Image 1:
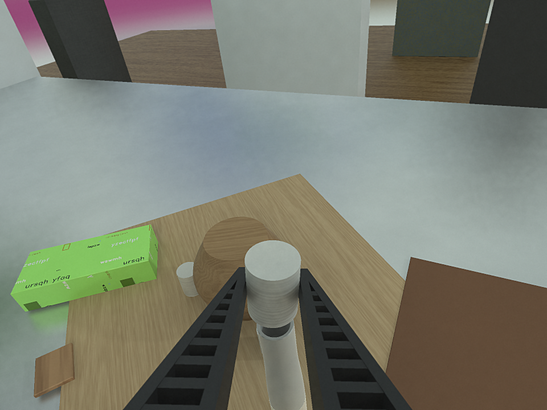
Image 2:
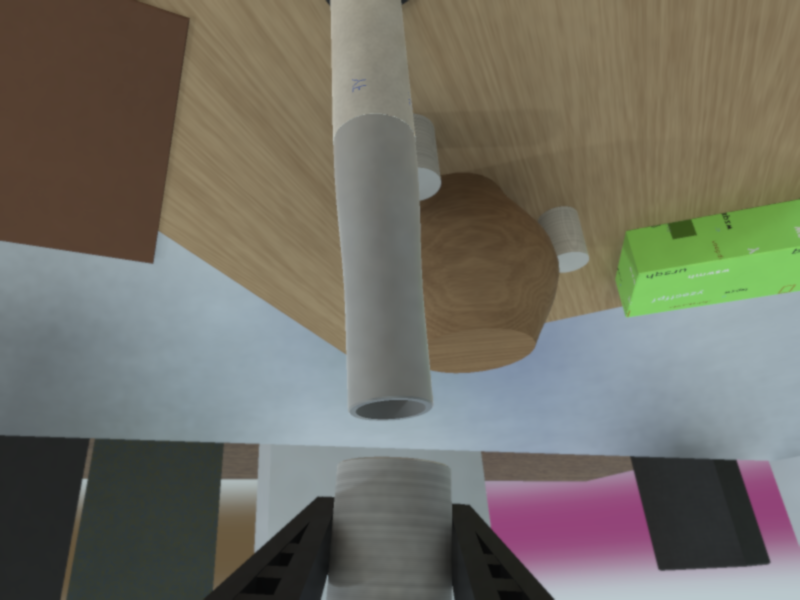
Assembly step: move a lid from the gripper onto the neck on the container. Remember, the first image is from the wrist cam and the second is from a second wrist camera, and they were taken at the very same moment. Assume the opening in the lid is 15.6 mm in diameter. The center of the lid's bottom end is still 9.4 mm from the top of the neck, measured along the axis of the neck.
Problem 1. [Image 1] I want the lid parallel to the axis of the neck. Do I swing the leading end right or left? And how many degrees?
right, 6 degrees

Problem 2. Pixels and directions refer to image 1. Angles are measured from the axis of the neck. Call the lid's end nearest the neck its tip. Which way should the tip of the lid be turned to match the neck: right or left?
Right

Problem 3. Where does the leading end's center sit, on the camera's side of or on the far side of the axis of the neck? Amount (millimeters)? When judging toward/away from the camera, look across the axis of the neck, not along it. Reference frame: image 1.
far side, 1 mm

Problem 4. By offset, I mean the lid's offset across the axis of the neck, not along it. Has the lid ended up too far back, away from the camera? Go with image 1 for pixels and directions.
Yes
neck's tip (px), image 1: [275, 323]
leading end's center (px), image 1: [272, 306]
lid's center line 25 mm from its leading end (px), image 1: [272, 260]
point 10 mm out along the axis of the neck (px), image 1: [272, 307]
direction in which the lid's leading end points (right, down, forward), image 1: [0.00, 0.81, 0.59]
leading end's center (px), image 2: [394, 467]
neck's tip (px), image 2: [390, 410]
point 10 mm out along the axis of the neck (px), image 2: [394, 469]
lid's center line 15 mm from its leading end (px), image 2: [390, 566]
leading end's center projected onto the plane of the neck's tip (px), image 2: [391, 411]
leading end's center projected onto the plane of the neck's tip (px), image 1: [275, 321]
